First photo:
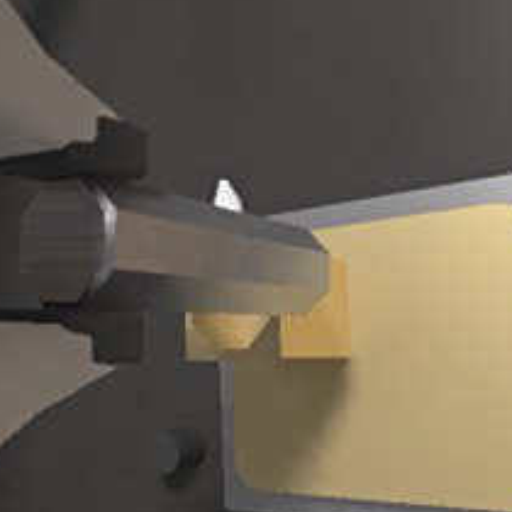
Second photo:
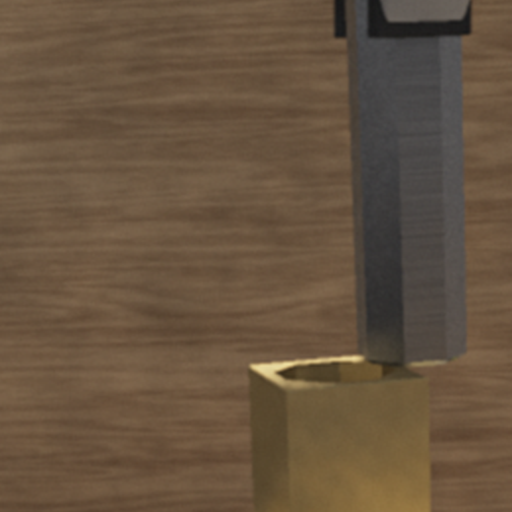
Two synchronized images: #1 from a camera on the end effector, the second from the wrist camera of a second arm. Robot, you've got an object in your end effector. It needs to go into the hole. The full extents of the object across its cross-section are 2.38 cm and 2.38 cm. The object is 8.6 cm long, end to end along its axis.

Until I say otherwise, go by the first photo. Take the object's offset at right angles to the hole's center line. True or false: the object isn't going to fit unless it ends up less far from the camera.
False

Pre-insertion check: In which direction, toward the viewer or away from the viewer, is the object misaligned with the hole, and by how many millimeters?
Toward the viewer, 19.2 mm

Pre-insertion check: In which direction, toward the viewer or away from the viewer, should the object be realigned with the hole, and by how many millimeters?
Away from the viewer, 19.2 mm

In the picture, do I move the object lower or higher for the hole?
Move it lower in the picture.

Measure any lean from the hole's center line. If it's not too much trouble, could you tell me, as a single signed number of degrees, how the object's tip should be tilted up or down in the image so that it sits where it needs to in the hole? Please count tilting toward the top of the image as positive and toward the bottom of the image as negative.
-2°

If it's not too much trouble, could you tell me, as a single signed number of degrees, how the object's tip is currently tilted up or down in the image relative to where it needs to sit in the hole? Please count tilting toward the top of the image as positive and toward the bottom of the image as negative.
+2°
